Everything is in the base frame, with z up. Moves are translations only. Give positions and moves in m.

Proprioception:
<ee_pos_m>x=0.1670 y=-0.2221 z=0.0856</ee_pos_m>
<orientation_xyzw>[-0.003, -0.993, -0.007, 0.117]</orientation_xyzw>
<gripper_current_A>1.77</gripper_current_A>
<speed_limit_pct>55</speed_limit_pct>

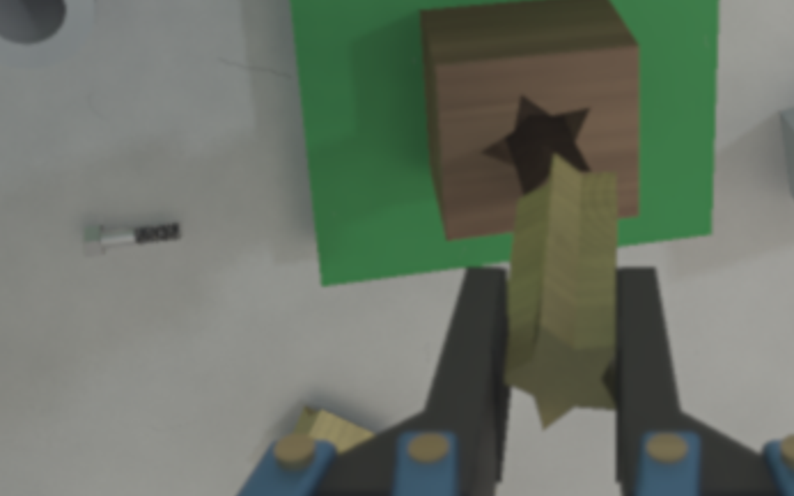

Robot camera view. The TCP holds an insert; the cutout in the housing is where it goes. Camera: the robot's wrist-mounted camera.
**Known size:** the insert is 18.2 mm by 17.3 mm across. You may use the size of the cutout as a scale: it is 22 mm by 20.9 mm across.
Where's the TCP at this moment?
x=0.1670 y=-0.2221 z=0.0856
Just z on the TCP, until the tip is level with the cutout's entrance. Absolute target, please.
x=0.1670 y=-0.2221 z=0.0719
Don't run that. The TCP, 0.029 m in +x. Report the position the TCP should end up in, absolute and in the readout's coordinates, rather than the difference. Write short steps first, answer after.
Now at x=0.1670 y=-0.2221 z=0.0856
Move by x=0.0290 y=0.0000 z=0.0000
x: 0.1670 + 0.0290 = 0.1960
y: -0.2221 + 0.0000 = -0.2221
z: 0.0856 + 0.0000 = 0.0856
=> x=0.1960 y=-0.2221 z=0.0856
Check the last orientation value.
[-0.003, -0.993, -0.007, 0.117]
